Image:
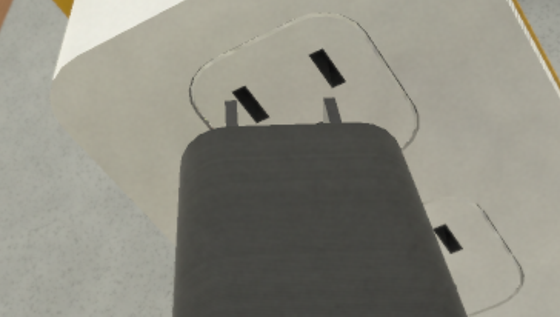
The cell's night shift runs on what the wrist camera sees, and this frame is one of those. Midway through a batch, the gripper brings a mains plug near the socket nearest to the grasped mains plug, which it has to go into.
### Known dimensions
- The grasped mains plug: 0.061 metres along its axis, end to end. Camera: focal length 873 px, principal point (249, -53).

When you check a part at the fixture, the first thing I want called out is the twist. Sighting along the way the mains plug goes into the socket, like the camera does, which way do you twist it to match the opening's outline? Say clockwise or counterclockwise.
counterclockwise
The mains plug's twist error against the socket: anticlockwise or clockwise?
The twist error is clockwise.
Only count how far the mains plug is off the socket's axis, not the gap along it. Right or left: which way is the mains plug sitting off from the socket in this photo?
left
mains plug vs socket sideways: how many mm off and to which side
4.2 mm, left
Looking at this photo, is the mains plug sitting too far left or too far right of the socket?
It's sitting too far left.
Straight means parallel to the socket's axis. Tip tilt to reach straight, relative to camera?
12° toward the camera.
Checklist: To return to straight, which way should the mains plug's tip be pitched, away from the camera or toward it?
The tip should be pitched 12° toward the camera.
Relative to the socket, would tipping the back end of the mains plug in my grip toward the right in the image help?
No
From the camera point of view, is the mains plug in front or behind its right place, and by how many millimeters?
In front, 3.9 mm
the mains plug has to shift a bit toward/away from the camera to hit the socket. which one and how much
away, 3.9 mm
